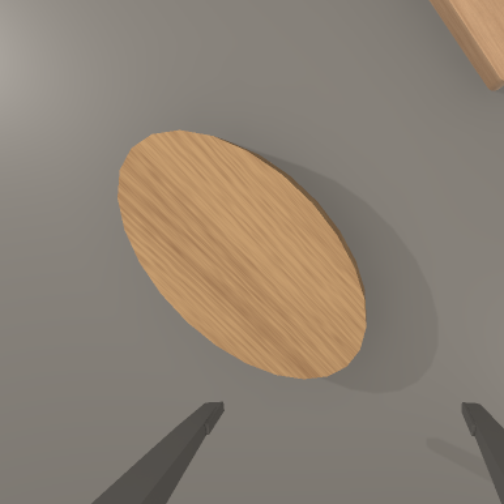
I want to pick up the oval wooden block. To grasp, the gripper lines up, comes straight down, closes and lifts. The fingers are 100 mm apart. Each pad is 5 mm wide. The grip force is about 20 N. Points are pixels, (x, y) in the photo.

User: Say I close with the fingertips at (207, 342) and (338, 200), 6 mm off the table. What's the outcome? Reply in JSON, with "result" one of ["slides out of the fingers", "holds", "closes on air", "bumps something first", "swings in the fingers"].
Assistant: {"result": "holds"}
